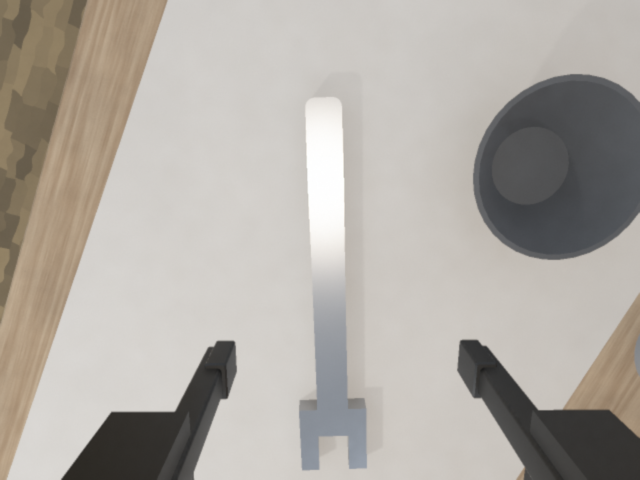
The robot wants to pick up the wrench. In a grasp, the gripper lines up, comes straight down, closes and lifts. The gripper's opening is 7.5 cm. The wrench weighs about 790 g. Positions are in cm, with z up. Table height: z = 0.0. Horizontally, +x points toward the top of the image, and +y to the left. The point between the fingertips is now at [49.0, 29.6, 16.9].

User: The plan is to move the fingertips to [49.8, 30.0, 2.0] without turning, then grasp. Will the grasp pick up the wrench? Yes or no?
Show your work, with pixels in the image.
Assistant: Open fingertips: [271, 235] and [383, 235]
Their height above the table: 2.0 cm
Way in: clear.
Between the pads: nothing. They close 0.6 cm short of it.
Answer: No
